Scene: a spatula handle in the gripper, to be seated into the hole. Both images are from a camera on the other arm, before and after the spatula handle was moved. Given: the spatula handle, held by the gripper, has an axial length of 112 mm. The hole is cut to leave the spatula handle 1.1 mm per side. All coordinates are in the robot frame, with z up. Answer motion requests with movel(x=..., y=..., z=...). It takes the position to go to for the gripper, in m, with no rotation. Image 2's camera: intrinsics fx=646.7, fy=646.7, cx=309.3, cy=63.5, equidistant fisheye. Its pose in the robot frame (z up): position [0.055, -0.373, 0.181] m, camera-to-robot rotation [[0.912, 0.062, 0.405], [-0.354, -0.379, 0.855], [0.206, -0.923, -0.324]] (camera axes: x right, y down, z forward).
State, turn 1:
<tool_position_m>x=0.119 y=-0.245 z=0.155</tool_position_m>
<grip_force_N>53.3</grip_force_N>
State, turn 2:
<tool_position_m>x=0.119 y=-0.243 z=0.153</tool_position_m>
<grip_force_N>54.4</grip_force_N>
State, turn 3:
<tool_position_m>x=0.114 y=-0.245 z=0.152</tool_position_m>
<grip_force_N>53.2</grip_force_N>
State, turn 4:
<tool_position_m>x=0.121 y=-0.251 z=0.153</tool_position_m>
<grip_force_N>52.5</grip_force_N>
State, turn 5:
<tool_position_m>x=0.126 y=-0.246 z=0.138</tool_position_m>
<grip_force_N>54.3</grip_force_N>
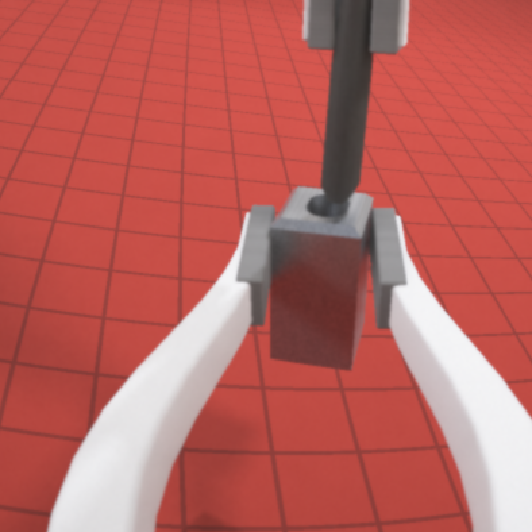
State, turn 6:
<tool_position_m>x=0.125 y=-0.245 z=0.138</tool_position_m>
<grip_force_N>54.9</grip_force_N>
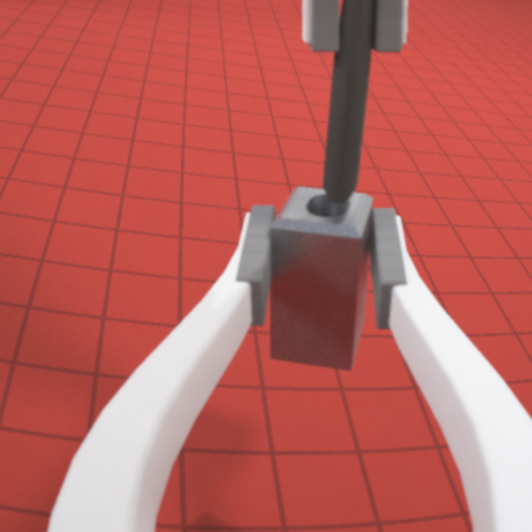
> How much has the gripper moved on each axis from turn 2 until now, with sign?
x=0.006 y=-0.002 z=-0.015
